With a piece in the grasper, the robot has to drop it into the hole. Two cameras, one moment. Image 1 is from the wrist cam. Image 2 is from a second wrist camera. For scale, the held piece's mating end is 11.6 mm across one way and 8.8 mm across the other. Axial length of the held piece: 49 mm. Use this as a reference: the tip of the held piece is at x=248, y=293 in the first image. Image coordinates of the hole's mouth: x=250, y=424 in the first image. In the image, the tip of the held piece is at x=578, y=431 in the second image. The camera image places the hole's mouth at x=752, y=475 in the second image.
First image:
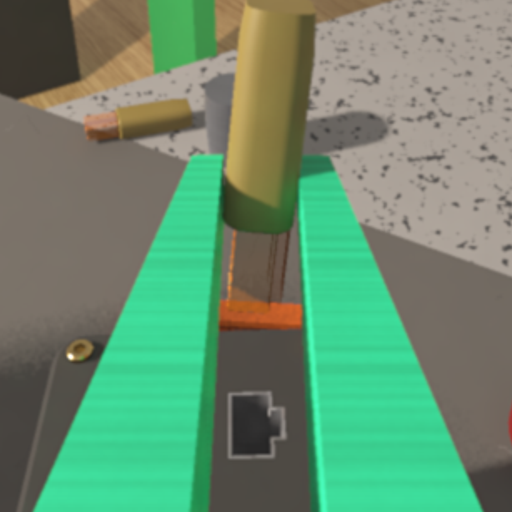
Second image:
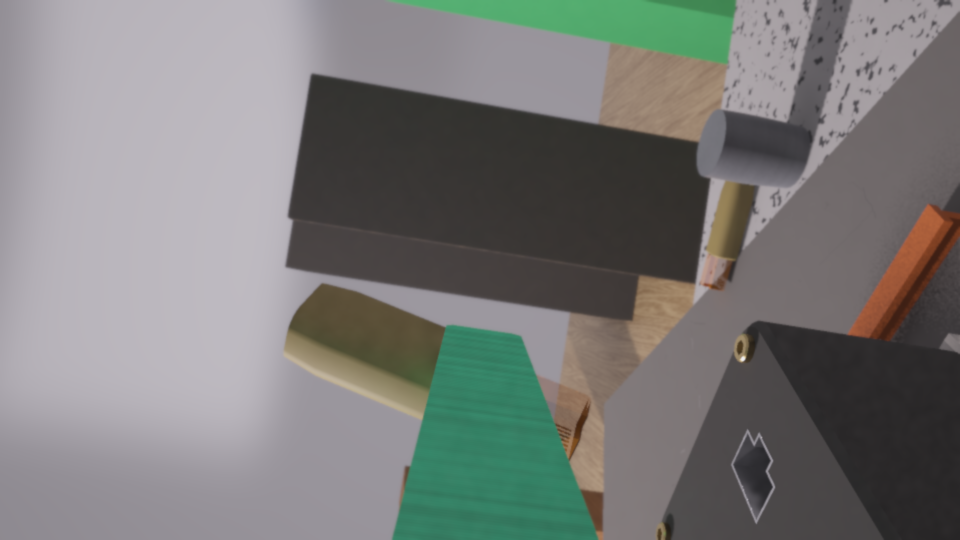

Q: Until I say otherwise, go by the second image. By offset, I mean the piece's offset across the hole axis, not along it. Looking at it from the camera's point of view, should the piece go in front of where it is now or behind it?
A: front
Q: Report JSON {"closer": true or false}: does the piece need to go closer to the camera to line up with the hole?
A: {"closer": true}
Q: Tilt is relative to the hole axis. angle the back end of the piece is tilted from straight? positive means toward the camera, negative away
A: -6.9°
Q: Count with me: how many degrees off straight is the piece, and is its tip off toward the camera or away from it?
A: 6.9 degrees, toward the camera.
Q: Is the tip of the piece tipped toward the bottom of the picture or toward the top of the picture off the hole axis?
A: Down
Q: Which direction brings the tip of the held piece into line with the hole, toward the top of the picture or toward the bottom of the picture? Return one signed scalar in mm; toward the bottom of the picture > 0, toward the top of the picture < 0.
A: +3.0
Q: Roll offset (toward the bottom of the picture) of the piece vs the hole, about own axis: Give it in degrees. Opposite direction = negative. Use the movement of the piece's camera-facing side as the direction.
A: +2.1
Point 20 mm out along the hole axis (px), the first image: x=249, y=349
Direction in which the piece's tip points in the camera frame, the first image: [-0.10, 0.96, 0.28]
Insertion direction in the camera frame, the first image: [0.00, 0.86, 0.51]
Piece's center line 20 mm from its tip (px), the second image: x=465, y=385
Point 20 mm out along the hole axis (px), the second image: x=632, y=458
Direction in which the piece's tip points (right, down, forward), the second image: [0.93, 0.37, -0.08]
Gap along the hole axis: 28.3 mm
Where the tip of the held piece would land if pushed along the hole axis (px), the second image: x=743, y=454
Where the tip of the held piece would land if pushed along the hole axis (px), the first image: x=249, y=401
